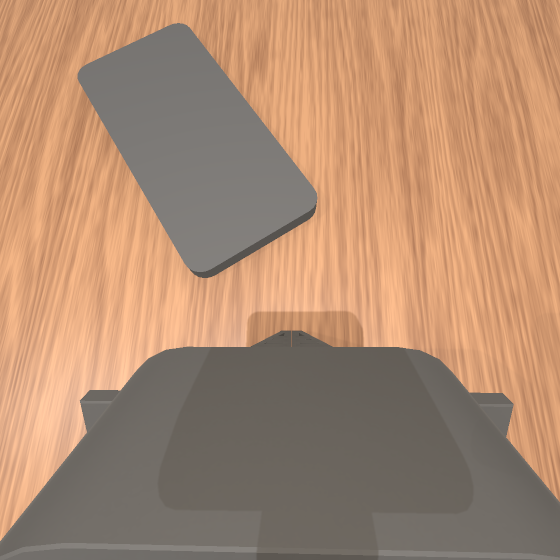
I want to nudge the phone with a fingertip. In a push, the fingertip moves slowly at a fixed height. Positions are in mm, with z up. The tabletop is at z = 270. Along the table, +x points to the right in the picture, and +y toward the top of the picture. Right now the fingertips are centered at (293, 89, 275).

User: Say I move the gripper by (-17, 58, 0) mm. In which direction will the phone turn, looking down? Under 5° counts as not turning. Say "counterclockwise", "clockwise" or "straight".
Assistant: straight
